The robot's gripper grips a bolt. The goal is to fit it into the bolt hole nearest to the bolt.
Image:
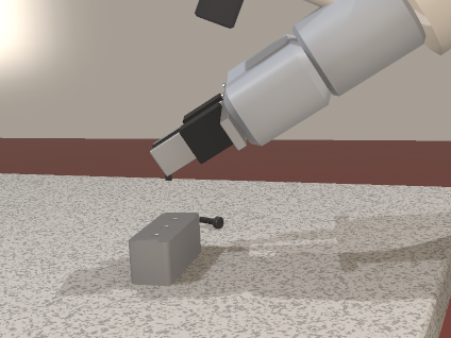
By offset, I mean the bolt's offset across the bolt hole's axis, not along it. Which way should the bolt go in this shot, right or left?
It should go right.
